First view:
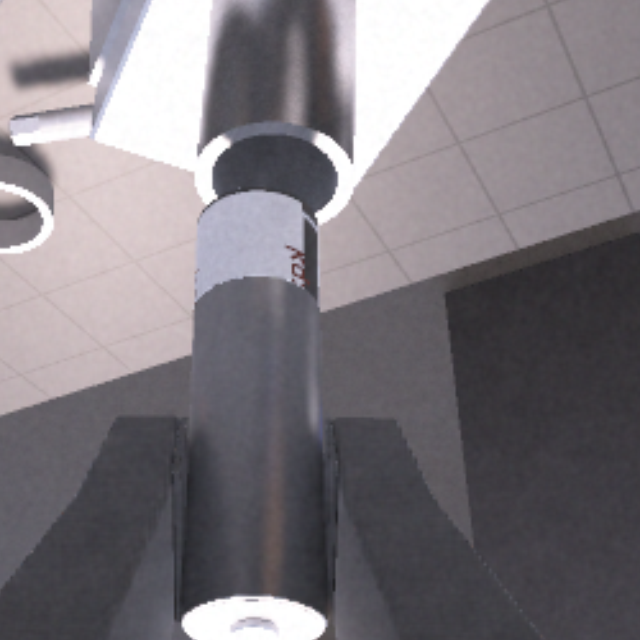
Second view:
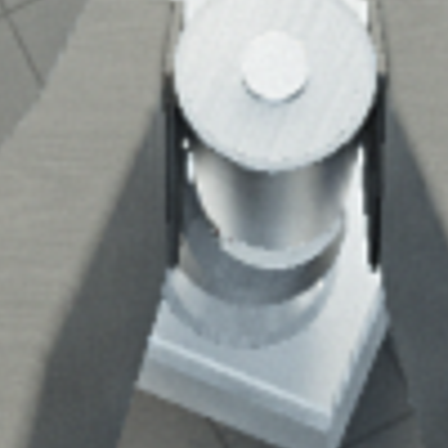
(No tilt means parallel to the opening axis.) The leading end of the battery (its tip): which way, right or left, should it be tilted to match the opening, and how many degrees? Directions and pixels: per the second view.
Left, 2.4°
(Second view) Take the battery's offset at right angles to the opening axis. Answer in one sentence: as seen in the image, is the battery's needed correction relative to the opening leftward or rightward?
Its needed correction is leftward.
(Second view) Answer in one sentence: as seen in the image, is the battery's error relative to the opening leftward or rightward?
Its error is rightward.
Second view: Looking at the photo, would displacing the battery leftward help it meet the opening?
Yes
